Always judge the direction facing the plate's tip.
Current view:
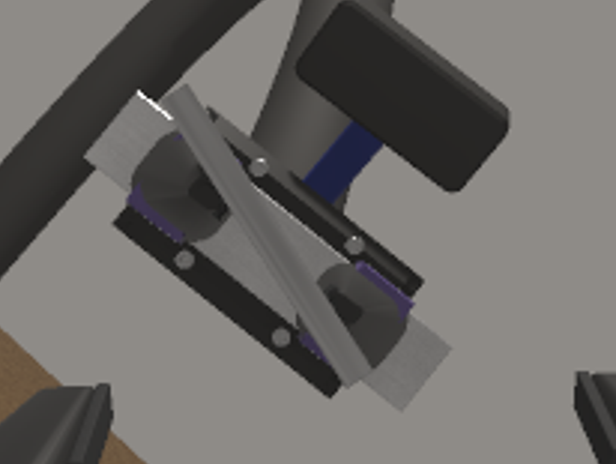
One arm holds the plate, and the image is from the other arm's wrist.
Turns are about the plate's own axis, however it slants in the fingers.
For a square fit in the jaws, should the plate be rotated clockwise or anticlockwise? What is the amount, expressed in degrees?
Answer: Anticlockwise, 18 degrees

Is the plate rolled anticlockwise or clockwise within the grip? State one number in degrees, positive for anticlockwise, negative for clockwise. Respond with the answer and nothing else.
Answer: -18
